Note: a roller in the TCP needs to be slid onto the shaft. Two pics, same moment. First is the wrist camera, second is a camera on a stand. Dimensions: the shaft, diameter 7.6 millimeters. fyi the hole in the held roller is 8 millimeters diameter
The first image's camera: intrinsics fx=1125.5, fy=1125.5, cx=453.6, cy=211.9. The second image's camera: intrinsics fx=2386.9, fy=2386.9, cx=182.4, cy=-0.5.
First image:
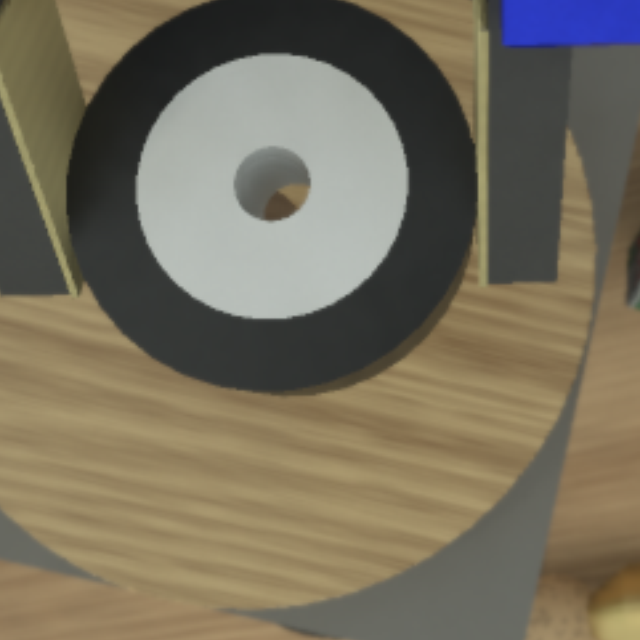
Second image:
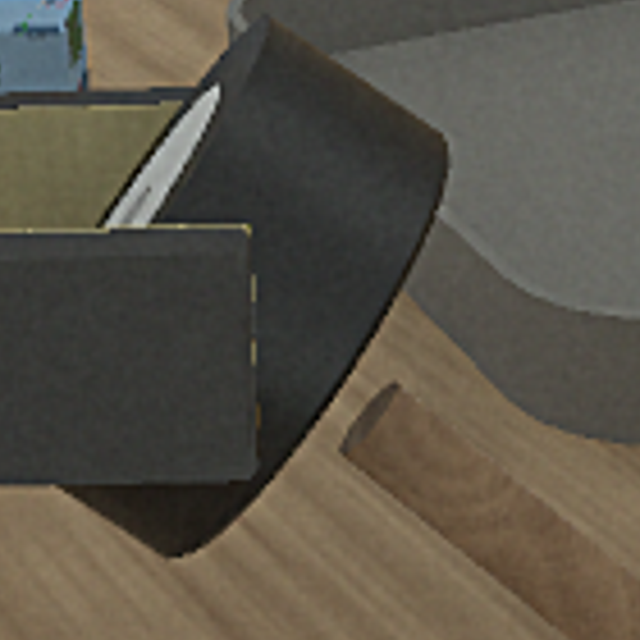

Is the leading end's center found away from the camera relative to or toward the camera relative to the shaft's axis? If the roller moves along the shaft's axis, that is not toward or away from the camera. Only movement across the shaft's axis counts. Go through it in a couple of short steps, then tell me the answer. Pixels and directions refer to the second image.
Leading end at [307, 345], shaft at [368, 418]
Gap along the axis ≈ 7.1 mm
Pushed straight on, it lands at [371, 397]
Its miss has a component of 10.6 px away from the camera
Scale that way ≈ 2.5 px/mm
Offset = 10.6 / 2.5 = 4.2 mm
Final answer: away
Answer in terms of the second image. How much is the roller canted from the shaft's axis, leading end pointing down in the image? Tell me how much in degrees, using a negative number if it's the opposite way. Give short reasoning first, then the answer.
Leading end at [307, 345]
10 mm back along its center line: [210, 281]
If it were straight, that would be at [216, 272]
The difference has a component of 10.2 px down in the image
At about 11.78 px/mm, that's 10.2 / 11.78 = 0.9 mm
Its back end leans asin(0.9 / 10) = 5° that way, so its leading end points up in the image
Final answer: -5
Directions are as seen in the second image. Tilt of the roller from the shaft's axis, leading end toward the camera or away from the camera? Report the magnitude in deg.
away, 1°
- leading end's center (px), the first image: [296, 216]
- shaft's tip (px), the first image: [266, 219]
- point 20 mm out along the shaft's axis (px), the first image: [244, 200]
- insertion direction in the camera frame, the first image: [-0.04, 0.11, 0.99]
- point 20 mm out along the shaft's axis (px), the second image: [183, 268]
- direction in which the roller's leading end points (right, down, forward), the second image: [0.82, 0.56, 0.07]
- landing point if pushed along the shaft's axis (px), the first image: [302, 222]
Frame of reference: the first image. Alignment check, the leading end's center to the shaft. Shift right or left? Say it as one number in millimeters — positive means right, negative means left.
-4.5
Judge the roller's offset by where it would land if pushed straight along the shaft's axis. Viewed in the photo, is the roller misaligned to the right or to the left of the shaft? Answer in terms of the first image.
Right
